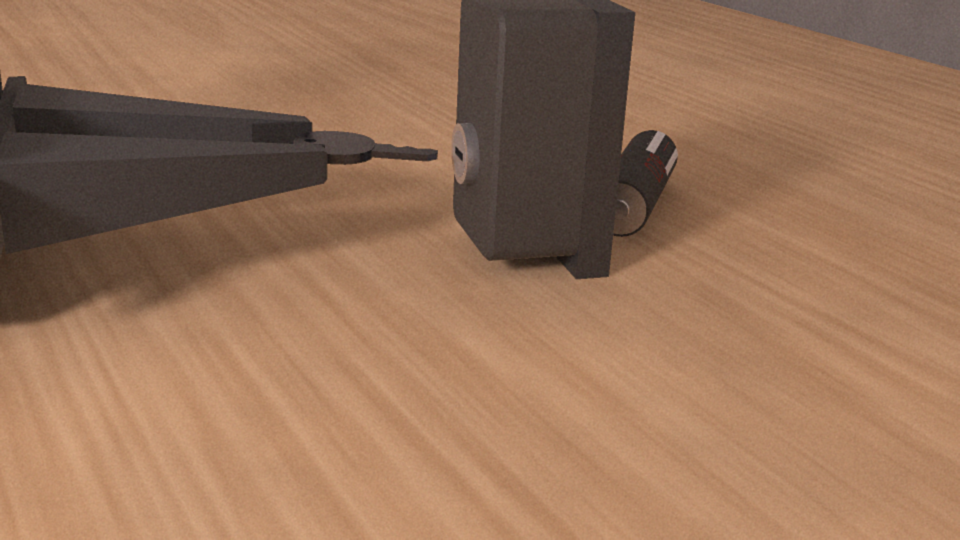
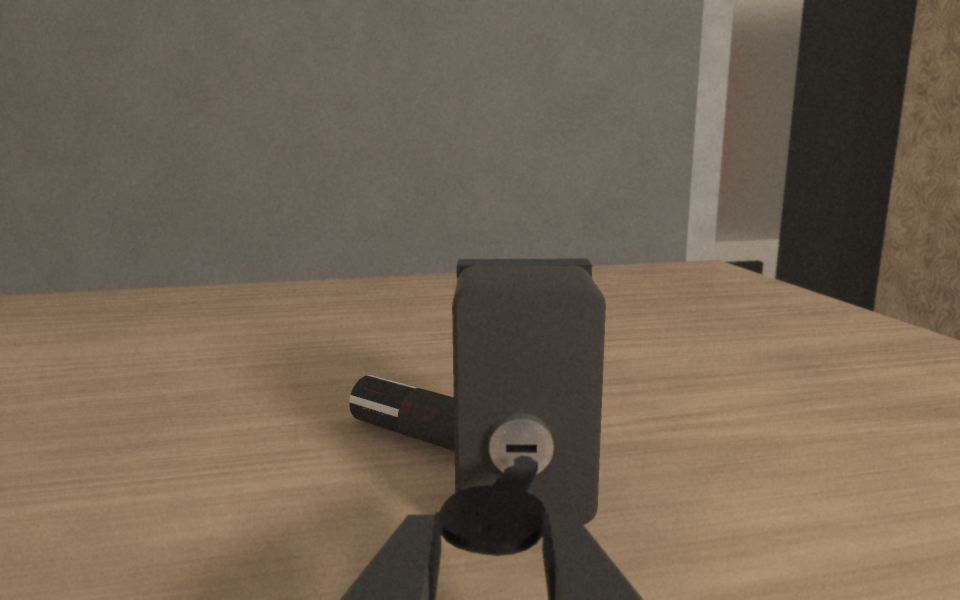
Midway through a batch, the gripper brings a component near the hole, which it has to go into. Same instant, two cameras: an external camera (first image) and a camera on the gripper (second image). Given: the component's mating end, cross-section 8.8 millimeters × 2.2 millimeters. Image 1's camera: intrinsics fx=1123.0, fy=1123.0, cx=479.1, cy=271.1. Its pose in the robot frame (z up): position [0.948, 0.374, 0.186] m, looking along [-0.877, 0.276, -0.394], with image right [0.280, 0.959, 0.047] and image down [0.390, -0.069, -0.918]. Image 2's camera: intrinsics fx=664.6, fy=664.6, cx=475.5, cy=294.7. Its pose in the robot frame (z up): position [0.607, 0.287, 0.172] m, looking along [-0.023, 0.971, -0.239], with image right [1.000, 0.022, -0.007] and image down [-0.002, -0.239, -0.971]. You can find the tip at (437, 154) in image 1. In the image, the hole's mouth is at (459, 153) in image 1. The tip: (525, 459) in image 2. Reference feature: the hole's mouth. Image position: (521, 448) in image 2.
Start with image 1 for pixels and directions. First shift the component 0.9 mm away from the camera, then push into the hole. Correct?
Not yet. Tilt the component's rear end 7 degrees down in the image and 16 degrees towards the camera, pivoting on its tip. Then make that move, and guide it straight in.
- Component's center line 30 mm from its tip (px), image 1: (343, 147)
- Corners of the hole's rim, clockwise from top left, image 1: (455, 145), (463, 154), (462, 162), (455, 153)
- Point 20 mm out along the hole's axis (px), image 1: (398, 156)
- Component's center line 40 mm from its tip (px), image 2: (483, 533)
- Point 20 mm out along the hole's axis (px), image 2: (524, 482)
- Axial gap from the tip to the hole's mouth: 7.3 mm
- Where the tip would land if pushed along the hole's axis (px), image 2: (524, 447)
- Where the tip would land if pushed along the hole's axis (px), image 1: (459, 153)
